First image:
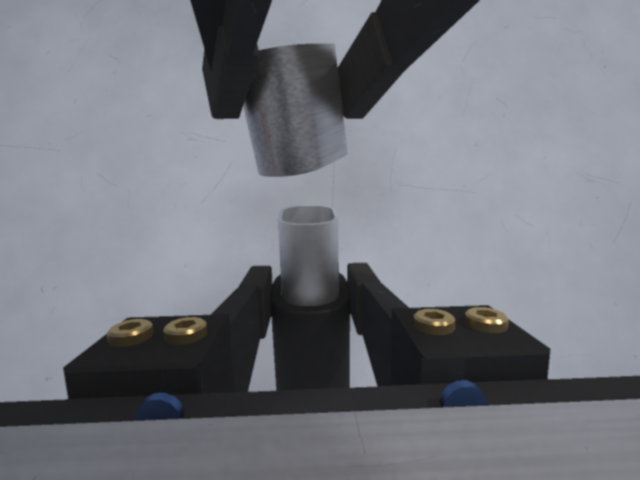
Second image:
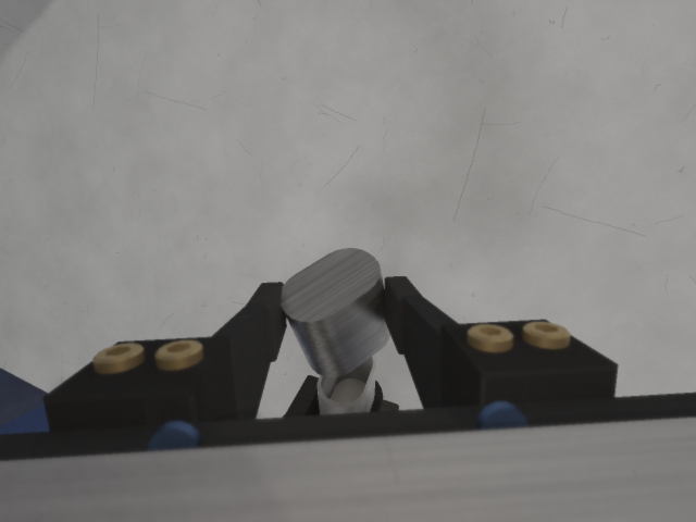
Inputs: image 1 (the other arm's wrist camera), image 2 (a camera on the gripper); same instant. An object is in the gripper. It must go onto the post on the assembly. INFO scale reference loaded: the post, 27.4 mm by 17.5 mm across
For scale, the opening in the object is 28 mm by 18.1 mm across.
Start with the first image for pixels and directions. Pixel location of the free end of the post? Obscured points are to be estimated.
(308, 213)

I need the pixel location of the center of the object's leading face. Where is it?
(304, 162)

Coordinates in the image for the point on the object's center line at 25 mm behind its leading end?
(289, 70)

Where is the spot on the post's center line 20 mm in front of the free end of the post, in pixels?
(306, 145)

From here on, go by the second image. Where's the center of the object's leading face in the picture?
(348, 340)

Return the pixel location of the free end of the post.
(347, 372)

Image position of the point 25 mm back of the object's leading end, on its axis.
(333, 292)

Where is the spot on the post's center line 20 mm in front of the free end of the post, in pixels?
(347, 337)

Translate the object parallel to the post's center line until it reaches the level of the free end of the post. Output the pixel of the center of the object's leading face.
(348, 366)

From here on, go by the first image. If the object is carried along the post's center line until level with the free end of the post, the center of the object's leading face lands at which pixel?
(306, 212)

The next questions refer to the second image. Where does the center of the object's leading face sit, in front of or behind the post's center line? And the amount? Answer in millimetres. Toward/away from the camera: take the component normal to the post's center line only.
Behind, 3 mm

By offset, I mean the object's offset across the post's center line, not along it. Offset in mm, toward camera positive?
-3 mm

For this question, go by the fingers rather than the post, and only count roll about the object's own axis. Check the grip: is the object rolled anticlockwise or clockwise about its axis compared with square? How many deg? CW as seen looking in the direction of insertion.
Anticlockwise, 32°

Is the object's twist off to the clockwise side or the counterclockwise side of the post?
clockwise

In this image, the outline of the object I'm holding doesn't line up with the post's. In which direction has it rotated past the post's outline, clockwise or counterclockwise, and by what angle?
Clockwise, 34°.

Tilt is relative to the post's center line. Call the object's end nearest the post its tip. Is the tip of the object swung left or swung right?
It's swung right.

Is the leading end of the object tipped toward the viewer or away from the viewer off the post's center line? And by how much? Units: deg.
Away, 4°

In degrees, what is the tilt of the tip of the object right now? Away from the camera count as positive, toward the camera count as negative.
+4°

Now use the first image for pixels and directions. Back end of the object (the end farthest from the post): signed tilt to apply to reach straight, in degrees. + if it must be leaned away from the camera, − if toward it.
7°

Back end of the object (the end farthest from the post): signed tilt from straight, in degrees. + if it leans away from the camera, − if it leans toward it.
-7°

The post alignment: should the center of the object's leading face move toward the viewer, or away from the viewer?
Toward
